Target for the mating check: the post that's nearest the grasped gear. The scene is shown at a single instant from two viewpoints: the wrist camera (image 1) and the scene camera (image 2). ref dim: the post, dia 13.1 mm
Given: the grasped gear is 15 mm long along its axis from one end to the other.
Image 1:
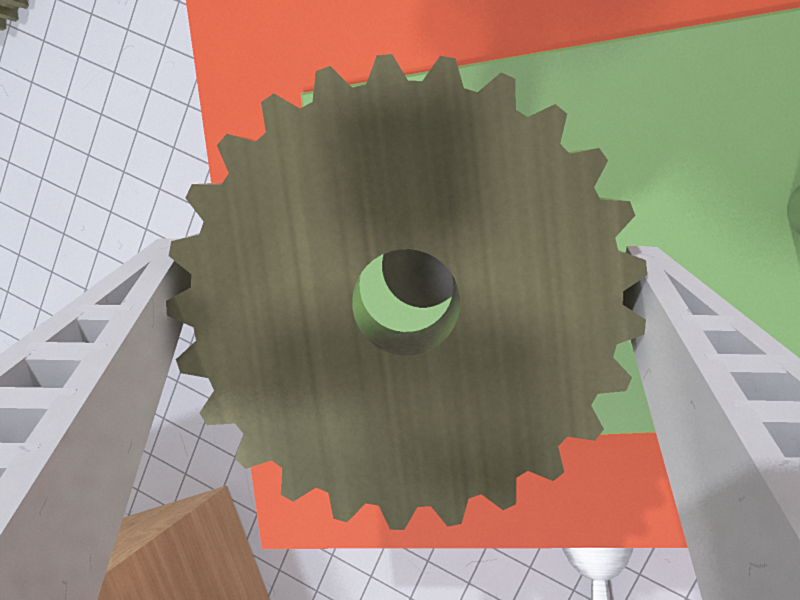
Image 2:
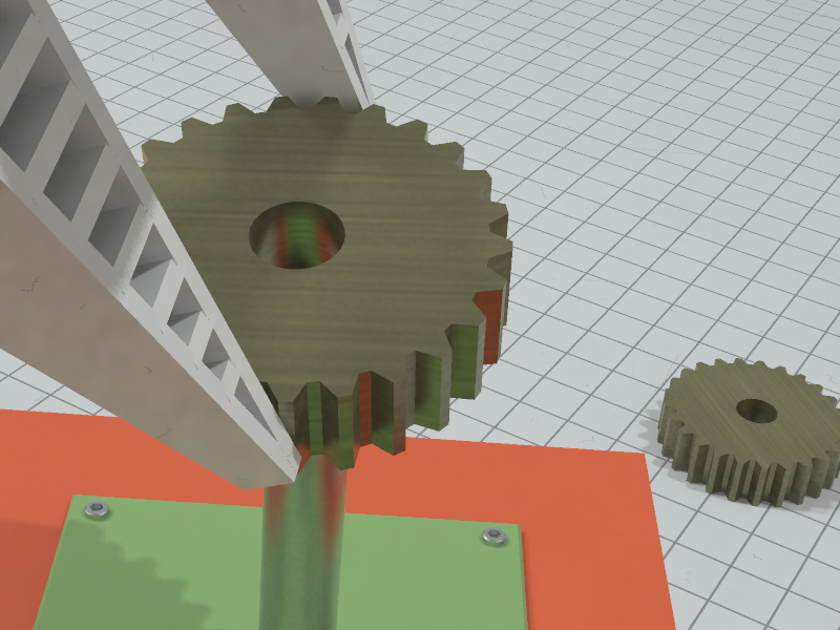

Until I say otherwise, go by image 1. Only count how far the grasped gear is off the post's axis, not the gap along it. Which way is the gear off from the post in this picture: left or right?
right

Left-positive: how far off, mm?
-1 mm

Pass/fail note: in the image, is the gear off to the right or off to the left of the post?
Off to the right

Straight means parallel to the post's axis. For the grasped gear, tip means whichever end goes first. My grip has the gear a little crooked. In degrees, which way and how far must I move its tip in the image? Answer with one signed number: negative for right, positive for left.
-15°

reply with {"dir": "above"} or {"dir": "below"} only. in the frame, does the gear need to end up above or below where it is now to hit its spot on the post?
{"dir": "above"}

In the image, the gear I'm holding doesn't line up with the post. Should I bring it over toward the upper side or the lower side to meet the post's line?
upper

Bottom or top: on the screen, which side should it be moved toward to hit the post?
top

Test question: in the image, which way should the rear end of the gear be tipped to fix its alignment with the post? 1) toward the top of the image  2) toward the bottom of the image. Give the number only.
1

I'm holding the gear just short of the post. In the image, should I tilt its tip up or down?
Down
